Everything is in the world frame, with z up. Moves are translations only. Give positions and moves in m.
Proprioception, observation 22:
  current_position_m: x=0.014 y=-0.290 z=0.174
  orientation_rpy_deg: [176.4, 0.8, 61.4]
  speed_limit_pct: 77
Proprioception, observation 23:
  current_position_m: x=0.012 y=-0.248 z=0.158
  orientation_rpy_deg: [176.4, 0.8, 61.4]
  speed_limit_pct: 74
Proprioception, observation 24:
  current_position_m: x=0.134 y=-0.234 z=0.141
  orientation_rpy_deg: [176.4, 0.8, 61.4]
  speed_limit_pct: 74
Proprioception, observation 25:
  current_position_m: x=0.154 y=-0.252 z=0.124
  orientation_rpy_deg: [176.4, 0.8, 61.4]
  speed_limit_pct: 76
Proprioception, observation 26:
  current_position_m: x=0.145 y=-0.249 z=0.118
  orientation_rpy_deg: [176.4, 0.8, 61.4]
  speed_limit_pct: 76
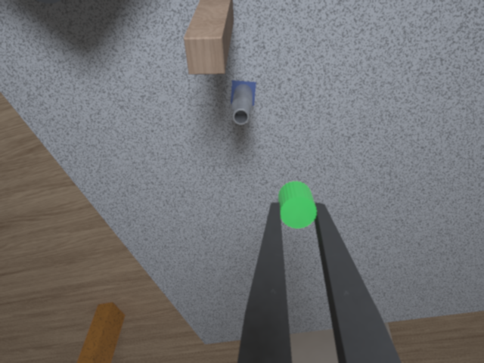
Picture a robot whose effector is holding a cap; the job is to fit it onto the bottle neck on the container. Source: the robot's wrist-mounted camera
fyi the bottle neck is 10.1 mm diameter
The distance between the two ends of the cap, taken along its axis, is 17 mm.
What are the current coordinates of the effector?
x=0.145 y=-0.249 z=0.118

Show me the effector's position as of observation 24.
x=0.134 y=-0.234 z=0.141
